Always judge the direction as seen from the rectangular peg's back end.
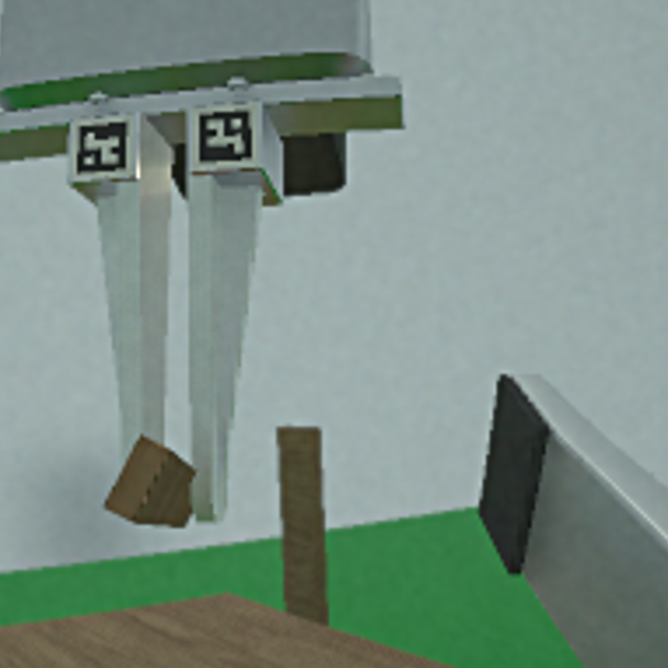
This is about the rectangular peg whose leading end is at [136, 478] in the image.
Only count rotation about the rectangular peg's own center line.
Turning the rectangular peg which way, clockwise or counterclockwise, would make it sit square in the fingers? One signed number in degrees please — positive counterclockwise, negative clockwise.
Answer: -26
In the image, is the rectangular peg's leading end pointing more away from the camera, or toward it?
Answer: toward
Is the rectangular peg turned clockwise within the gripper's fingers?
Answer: no
